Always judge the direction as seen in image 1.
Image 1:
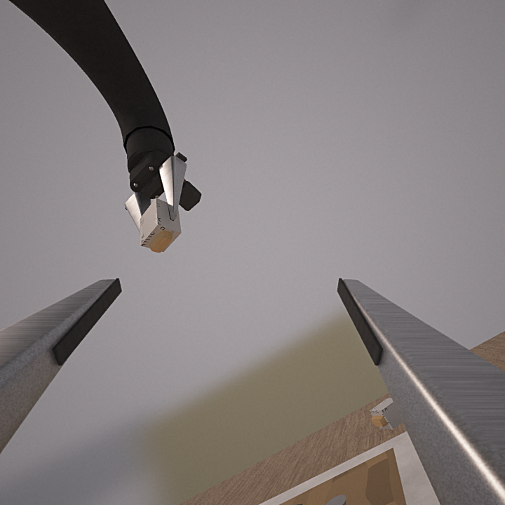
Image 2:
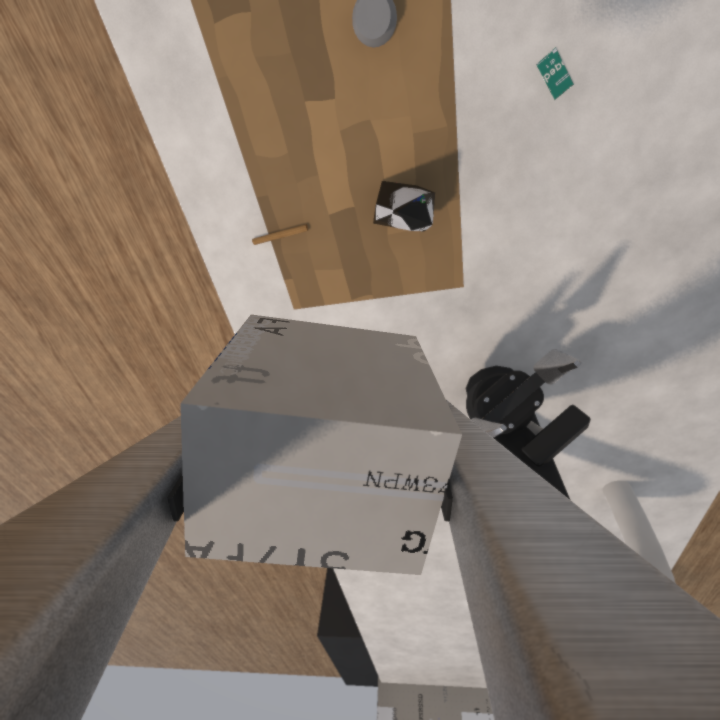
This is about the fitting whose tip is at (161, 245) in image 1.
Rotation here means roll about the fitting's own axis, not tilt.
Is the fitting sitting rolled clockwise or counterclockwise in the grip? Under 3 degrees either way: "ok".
Counterclockwise
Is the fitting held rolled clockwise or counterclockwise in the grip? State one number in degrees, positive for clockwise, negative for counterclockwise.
-9
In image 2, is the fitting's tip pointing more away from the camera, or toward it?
Away
